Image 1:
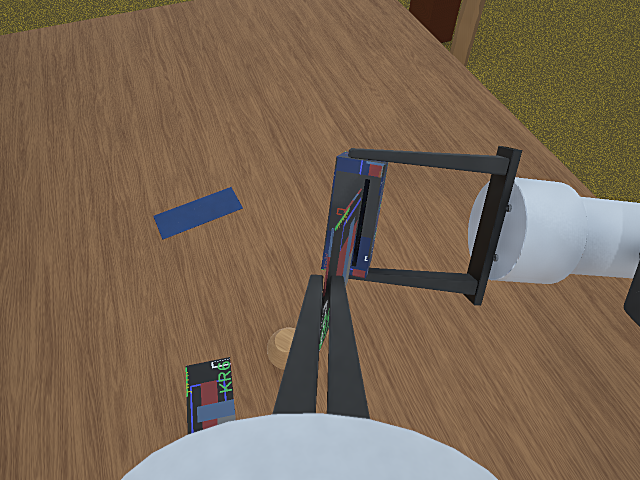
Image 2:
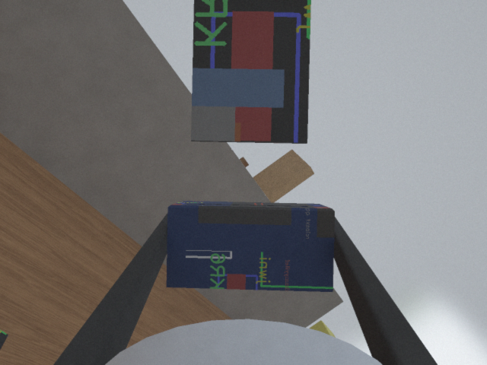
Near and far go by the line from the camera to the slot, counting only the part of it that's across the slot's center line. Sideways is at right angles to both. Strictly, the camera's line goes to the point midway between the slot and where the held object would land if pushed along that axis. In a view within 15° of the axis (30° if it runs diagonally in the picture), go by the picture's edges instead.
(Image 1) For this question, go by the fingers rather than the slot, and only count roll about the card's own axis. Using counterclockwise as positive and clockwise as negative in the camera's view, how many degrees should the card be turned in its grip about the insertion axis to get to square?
+5°
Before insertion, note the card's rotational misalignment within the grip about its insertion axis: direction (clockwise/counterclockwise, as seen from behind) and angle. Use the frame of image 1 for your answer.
Clockwise, 5°
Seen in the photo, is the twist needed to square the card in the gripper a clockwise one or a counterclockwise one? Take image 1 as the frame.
It's a counterclockwise twist.
